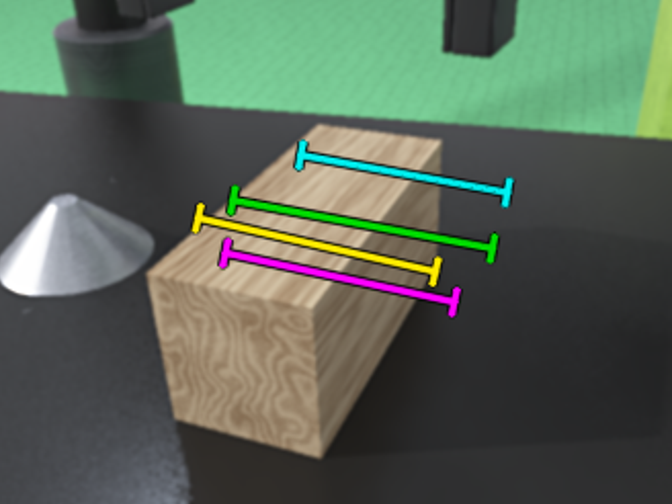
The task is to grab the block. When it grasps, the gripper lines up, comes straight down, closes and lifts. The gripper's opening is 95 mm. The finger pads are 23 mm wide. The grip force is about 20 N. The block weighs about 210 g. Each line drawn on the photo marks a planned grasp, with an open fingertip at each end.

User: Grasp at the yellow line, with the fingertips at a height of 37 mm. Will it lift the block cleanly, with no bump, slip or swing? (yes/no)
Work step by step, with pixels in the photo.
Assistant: Open fingertips: (198, 218) and (435, 271)
Way in: clear.
The fingers overlap it by 19 mm from their tips.
Width at the pads: 53 mm
Once gripped, the pads press on it head-on.
Weight: about 210 g
Center of mass: (319, 268), 1 mm horizontally from the middle of where it's gripped
The pads can hold that.
Answer: yes
